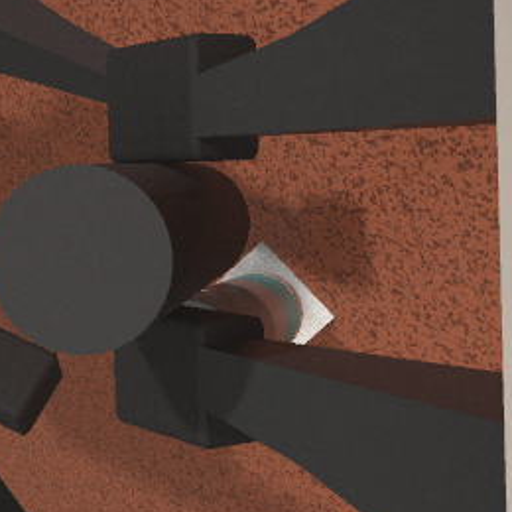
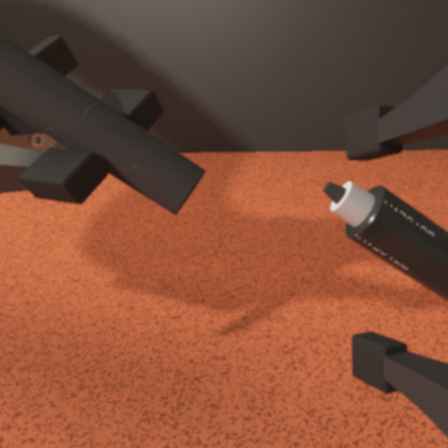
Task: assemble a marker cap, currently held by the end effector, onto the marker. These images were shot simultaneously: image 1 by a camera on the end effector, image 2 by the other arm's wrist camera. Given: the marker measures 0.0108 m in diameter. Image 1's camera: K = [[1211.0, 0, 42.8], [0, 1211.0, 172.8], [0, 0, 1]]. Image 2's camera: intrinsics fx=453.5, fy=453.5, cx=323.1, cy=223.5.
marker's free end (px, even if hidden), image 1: x=168, y=368
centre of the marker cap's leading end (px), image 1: x=188, y=223
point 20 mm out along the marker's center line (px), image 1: x=137, y=387
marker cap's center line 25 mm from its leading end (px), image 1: x=145, y=237
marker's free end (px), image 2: x=325, y=186
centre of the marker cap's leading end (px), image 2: x=191, y=193
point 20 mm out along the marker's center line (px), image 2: x=265, y=145
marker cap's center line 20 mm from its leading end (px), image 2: x=117, y=145
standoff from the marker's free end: 30 mm
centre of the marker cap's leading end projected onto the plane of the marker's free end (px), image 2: x=289, y=252
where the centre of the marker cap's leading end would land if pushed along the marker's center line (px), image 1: x=226, y=223

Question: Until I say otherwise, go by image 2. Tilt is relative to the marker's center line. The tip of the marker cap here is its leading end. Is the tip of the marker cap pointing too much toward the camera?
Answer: Yes

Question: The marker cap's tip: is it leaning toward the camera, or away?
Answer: toward

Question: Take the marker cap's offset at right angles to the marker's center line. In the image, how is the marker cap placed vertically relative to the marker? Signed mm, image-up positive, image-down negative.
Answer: -21 mm

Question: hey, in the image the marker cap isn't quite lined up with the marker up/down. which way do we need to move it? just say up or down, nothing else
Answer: up

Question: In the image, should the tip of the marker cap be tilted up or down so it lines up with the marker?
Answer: up

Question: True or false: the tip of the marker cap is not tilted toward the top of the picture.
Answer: True

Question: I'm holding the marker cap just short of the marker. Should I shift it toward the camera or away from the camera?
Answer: I should shift it away from the camera.

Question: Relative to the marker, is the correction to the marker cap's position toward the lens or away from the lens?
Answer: Away from the lens
